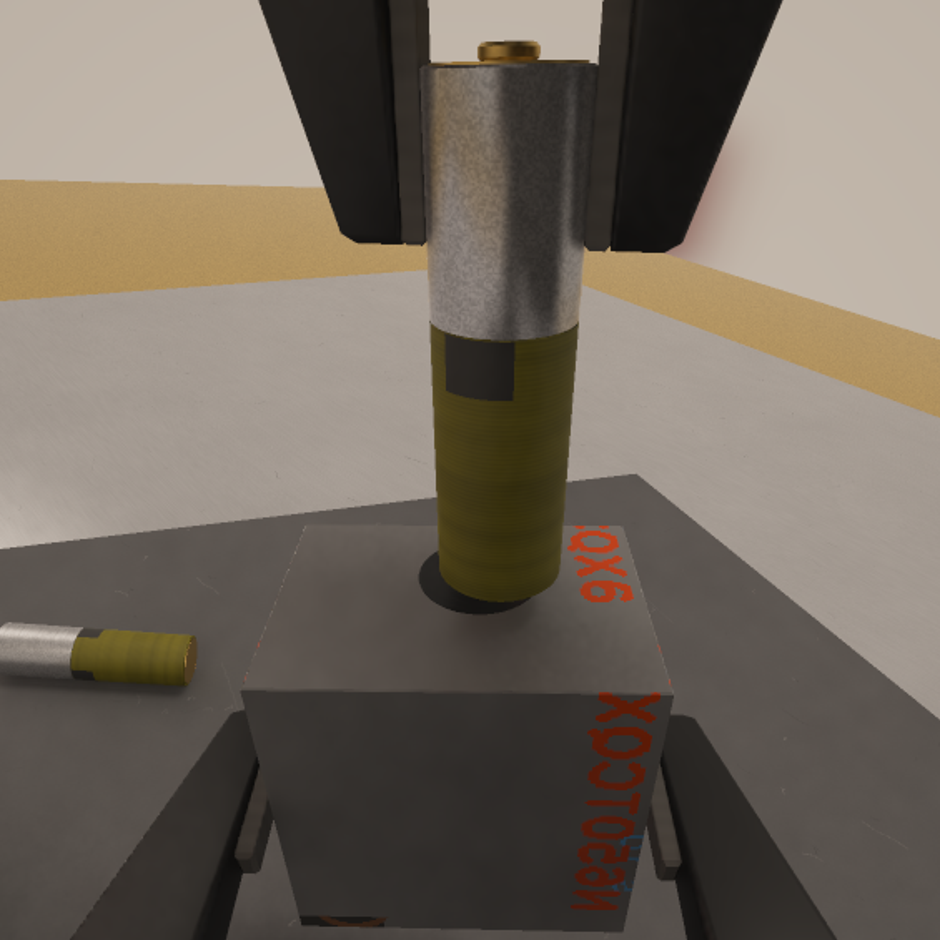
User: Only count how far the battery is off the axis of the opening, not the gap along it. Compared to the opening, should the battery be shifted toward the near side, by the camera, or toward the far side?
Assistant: Toward the far side, 4.5 mm.

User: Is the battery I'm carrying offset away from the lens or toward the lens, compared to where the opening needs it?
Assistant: It's offset toward the lens.

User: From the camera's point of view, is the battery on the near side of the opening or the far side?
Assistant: The near side.

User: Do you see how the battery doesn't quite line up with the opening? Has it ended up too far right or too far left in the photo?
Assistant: It's ended up too far right.

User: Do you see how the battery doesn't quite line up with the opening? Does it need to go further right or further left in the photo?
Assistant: It needs to go further left.

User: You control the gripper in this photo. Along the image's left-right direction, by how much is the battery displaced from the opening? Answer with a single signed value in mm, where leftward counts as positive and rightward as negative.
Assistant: -2.5 mm
